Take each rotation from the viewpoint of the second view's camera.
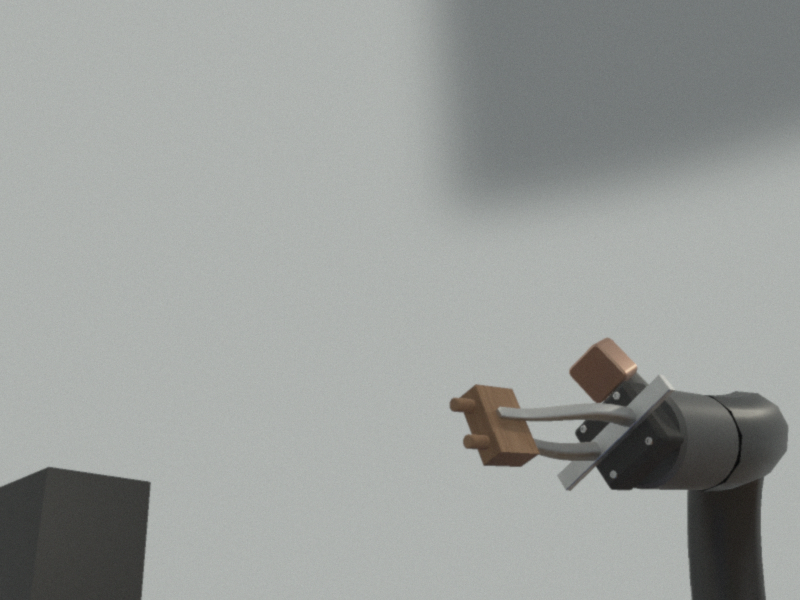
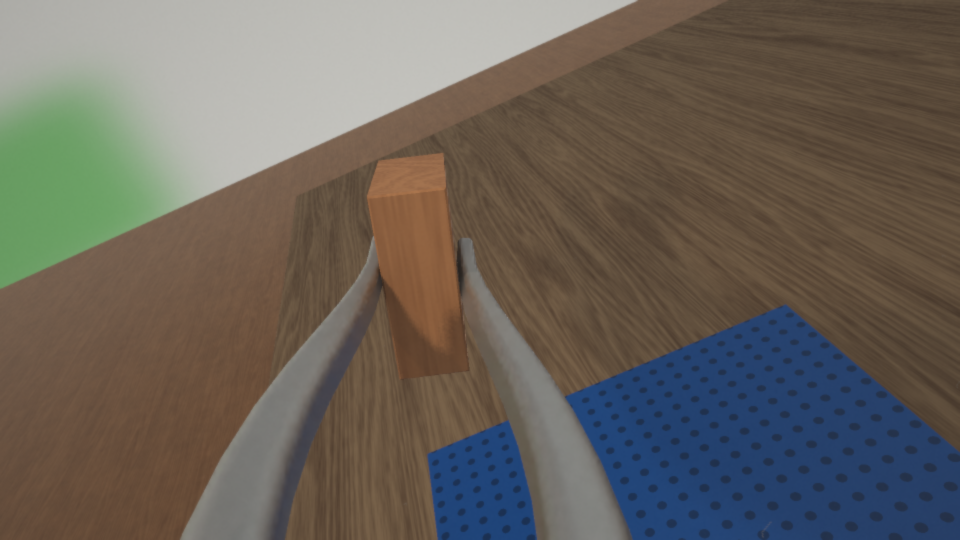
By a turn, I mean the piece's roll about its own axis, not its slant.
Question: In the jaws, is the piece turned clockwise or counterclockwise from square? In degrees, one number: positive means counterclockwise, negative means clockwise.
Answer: +10
